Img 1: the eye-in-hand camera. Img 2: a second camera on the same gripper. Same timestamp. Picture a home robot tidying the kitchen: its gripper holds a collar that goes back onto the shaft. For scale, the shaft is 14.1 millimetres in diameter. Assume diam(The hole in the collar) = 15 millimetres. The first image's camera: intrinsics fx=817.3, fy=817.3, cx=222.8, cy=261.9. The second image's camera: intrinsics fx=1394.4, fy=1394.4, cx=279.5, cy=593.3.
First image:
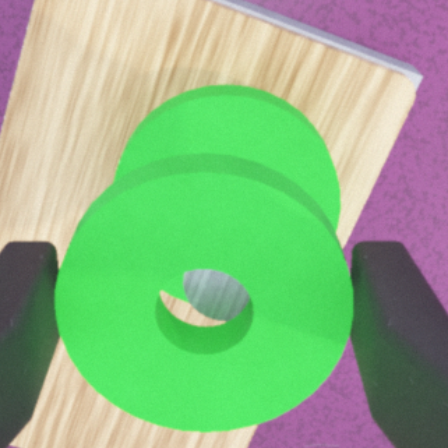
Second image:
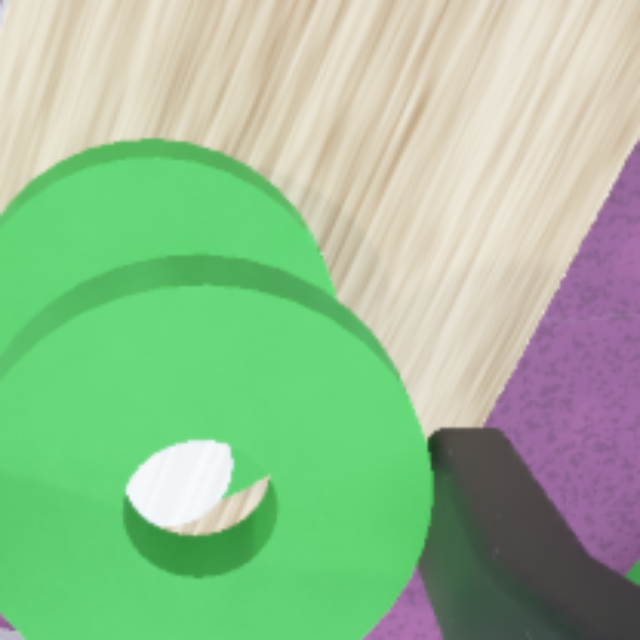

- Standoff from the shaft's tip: 1 mm
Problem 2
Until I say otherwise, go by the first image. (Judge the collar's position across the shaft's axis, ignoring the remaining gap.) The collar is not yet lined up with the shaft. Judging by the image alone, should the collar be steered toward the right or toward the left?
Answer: Toward the right
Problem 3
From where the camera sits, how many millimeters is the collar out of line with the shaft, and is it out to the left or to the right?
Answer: 3 mm, to the left
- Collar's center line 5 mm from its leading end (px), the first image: [204, 301]
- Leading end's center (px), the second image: [196, 470]
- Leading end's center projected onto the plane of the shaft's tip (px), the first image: [205, 283]
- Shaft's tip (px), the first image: [226, 283]
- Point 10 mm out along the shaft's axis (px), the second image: [165, 513]
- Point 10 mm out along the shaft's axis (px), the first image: [226, 314]
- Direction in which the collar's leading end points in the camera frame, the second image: [-0.10, -0.53, 0.84]
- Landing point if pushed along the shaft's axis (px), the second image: [196, 466]
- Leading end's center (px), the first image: [205, 286]
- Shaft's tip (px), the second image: [162, 465]
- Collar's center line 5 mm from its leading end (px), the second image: [198, 493]
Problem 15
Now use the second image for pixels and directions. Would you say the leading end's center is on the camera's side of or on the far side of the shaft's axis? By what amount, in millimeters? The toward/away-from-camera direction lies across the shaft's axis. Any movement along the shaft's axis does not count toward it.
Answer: 0 mm
